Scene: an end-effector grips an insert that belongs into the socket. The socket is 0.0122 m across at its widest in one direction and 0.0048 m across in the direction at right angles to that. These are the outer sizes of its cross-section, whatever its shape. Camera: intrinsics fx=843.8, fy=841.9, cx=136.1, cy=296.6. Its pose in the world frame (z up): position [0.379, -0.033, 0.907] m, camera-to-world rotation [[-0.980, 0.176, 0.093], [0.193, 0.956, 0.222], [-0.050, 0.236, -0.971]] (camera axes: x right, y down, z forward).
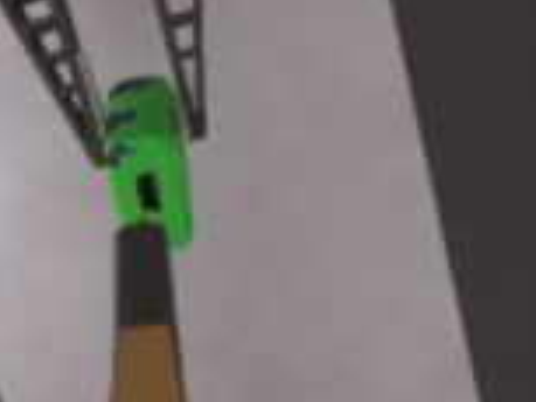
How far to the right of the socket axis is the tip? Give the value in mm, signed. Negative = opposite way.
-1.6
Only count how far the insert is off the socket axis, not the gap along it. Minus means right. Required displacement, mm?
-1.6 mm
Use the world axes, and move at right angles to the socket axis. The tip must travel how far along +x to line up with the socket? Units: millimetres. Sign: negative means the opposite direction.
-1.7
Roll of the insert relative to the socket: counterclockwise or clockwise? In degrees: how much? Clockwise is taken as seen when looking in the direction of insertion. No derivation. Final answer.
clockwise, 3 degrees
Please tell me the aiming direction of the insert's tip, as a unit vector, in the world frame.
[0.01, -0.30, -0.96]
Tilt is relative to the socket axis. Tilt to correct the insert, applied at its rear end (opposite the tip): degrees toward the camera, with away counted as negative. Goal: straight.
-8°
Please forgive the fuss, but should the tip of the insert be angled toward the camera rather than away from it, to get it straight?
Yes
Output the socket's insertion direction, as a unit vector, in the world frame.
[-0.04, -0.41, -0.91]
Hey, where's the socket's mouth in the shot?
(148, 192)
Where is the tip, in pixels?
(142, 236)
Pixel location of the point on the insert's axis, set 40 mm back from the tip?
(146, 326)
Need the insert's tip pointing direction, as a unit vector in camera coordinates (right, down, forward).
[-0.02, -0.51, 0.86]
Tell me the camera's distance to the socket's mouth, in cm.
21.7 cm
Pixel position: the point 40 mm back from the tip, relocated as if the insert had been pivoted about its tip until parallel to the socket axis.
(143, 347)
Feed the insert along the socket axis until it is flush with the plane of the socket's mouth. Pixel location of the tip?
(141, 194)
